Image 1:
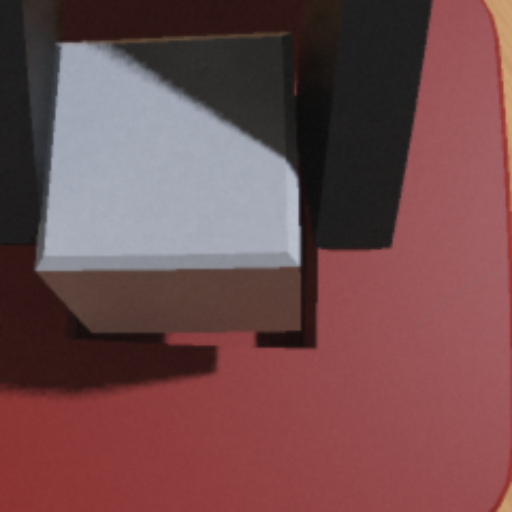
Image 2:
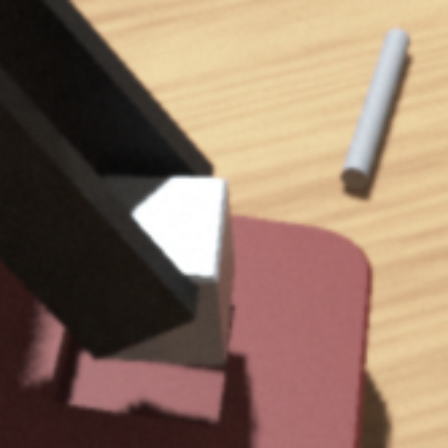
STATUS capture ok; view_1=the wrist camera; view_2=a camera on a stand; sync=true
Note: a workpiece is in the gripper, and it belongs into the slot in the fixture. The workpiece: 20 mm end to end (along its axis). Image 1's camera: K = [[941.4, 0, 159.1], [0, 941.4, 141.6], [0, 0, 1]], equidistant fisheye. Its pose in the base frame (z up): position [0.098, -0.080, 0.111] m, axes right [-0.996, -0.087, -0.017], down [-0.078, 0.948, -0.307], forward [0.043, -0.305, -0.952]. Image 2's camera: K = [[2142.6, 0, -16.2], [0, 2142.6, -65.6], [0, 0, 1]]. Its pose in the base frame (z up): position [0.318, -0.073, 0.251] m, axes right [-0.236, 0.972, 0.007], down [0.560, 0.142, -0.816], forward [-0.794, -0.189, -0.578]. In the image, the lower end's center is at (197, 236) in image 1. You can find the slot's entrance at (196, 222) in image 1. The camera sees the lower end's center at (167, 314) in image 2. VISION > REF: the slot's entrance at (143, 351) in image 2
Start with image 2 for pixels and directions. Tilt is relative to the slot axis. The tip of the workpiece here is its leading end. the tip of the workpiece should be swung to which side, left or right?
left
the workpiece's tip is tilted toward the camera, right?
no
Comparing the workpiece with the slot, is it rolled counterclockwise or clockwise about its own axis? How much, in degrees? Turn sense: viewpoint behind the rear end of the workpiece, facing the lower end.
1.6° counterclockwise
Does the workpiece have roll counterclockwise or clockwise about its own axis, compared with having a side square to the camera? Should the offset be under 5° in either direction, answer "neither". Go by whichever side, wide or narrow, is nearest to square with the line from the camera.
Clockwise
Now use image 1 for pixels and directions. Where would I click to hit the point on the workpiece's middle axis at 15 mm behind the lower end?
(176, 170)
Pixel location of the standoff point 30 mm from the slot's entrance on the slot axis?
(205, 123)
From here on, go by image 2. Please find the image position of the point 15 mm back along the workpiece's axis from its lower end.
(159, 247)
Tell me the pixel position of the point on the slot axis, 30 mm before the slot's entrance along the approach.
(153, 199)
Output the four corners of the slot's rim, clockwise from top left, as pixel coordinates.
(74, 281), (234, 305), (216, 427), (46, 400)
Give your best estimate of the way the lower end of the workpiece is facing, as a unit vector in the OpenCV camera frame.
[0.14, 0.74, 0.66]
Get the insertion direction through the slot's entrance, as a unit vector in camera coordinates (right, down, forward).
[-0.01, 0.82, 0.58]
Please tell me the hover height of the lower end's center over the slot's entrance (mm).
8.1
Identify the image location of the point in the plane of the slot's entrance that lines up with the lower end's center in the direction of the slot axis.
(164, 354)
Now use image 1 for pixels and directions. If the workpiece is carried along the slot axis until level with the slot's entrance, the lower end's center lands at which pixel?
(196, 253)
